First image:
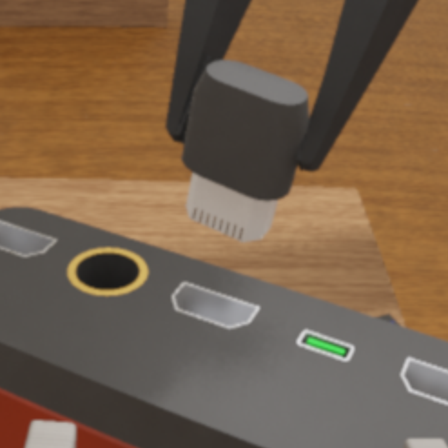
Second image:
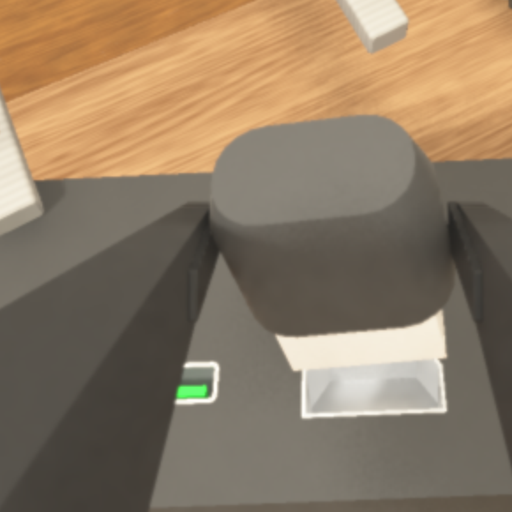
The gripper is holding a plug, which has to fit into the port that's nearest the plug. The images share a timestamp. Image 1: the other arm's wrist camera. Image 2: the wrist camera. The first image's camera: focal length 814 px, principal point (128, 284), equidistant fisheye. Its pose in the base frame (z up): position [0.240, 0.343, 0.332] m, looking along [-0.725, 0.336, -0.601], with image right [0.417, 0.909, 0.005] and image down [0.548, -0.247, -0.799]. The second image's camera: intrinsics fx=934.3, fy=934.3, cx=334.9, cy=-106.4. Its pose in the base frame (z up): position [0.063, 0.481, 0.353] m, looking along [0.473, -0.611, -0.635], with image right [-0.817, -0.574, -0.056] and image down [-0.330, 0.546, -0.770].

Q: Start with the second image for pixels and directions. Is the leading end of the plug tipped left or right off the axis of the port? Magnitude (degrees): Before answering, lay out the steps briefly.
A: Leading end at (368, 327)
30 mm back along its center line: (325, 206)
If it were straight, that would be at (359, 203)
The difference has a component of 34.2 px left
At about 8.64 px/mm, that's 34.2 / 8.64 = 4.0 mm
Its tail end leans asin(4.0 / 30) = 8° that way, so its leading end points right
So: Right, 8°

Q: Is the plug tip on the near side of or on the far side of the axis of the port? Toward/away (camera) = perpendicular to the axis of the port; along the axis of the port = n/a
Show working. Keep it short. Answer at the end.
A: The second image: leading end at (368, 327), port at (372, 375)
The first image: leading end at (224, 221), port at (212, 306)
Let g be the gap along the axis, d the offset away from the second image's camera, and s the offset to the right in the second image
s ≈ -0.1 mm
In the second image it looks 5.9 mm out along the axis: 0.39 g + 0.92 d = 5.9
In the first image it looks 20.7 mm out along the axis: 0.78 g - 0.58 d + 0.21 s = 20.7
Solving: g = 23.8 mm, d = -3.7 mm
So: Near side

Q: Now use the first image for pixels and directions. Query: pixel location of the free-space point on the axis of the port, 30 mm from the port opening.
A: (220, 205)

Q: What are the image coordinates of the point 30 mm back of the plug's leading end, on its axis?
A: (249, 112)

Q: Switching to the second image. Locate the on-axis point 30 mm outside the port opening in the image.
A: (365, 276)

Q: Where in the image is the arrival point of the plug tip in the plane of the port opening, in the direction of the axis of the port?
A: (373, 400)

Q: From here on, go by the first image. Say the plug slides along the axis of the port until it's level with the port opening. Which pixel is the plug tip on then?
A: (218, 298)
